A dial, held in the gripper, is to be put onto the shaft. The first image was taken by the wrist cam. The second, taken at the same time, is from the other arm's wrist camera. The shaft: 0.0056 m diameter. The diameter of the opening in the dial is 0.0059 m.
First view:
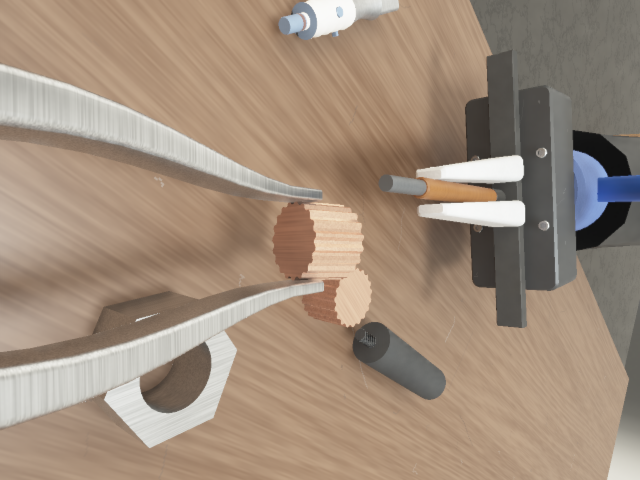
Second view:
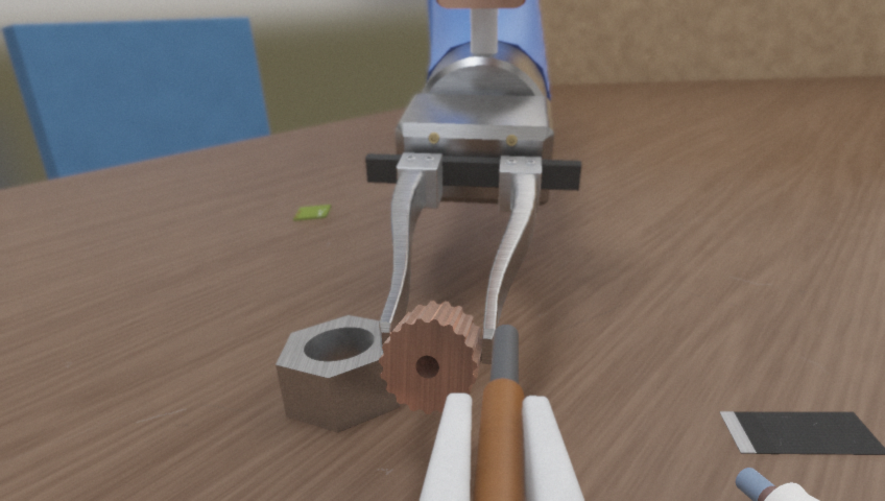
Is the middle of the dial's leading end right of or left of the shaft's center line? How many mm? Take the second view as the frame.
Left, 17.2 mm
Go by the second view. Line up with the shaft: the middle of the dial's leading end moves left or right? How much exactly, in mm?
Right, 17.2 mm
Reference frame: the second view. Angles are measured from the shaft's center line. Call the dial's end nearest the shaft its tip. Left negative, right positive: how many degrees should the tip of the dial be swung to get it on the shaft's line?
3.9°
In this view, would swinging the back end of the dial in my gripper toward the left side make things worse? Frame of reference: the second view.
No
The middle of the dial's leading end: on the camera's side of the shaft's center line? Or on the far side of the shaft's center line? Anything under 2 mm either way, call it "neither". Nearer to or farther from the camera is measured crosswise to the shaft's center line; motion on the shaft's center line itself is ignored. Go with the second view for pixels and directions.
Far side
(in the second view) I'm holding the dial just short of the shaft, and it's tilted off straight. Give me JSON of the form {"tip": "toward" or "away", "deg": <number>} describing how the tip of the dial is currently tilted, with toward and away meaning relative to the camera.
{"tip": "toward", "deg": 12.8}
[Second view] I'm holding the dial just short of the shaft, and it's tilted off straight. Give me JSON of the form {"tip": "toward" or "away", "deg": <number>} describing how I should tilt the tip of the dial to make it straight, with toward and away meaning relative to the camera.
{"tip": "away", "deg": 12.8}
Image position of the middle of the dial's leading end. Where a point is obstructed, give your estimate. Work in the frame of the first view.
(339, 242)
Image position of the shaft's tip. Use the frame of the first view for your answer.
(385, 183)
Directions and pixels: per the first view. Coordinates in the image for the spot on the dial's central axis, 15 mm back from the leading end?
(302, 240)
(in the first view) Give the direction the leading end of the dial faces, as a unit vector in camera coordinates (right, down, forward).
[0.81, 0.03, 0.59]
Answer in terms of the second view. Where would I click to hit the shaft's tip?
(506, 335)
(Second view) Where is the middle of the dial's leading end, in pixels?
(427, 367)
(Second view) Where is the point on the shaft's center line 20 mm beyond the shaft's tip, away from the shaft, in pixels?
(508, 295)
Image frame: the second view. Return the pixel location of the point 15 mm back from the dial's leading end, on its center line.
(437, 348)
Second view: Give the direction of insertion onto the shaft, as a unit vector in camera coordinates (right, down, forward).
[-0.11, 0.37, -0.92]
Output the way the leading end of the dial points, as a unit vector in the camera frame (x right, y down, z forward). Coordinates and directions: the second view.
[-0.15, 0.15, -0.98]
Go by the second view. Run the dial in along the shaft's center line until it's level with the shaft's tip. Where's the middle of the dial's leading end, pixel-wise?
(423, 382)
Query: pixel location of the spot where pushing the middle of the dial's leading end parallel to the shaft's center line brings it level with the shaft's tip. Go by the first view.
(351, 241)
